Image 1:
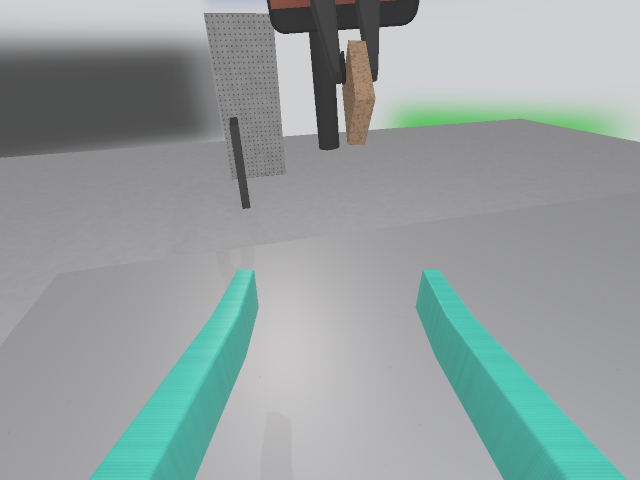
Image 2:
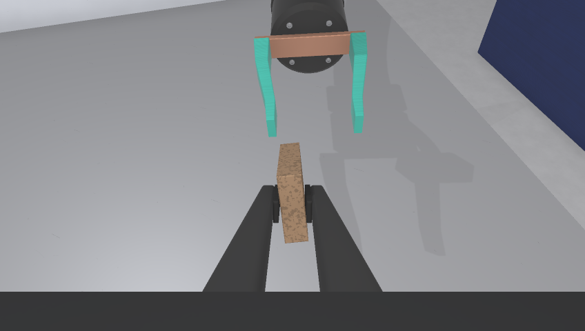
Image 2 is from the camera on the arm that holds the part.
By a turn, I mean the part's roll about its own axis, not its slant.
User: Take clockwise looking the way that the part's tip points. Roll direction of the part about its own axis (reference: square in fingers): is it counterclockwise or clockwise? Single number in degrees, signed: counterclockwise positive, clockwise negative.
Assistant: 6
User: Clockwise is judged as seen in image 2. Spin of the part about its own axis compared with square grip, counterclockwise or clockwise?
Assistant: Counterclockwise
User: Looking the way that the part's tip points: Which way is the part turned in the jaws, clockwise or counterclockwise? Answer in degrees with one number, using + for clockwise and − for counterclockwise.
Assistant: -6
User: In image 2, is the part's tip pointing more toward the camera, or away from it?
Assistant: Away
